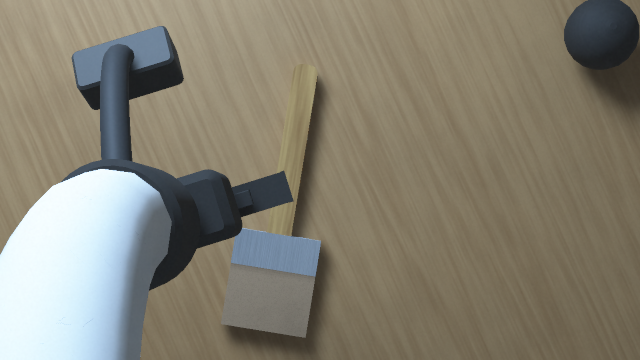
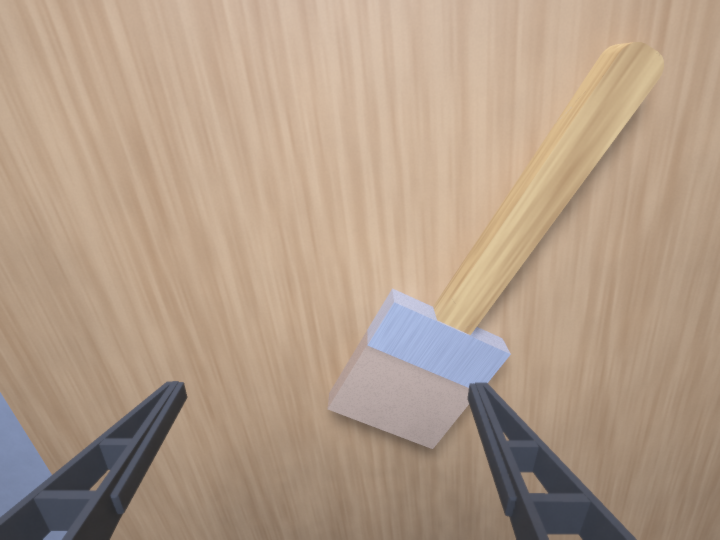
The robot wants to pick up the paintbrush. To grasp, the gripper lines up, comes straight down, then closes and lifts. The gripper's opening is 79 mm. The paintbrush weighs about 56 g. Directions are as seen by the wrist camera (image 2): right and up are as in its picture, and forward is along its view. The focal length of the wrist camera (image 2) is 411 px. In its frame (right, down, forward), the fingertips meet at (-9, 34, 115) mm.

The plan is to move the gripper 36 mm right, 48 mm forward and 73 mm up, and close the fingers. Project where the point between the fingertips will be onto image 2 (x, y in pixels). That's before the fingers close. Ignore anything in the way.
(428, 169)

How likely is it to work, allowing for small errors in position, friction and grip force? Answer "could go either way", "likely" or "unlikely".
unlikely

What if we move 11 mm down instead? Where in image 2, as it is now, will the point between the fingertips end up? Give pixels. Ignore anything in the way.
(326, 428)

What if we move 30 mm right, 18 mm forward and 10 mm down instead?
(423, 404)

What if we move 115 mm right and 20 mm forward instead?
(683, 372)

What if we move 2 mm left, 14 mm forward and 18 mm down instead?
(324, 434)

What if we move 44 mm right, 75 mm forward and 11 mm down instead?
(435, 366)

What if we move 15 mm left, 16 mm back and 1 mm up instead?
(258, 404)

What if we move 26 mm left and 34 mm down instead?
(235, 510)

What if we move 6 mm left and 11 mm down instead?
(305, 429)
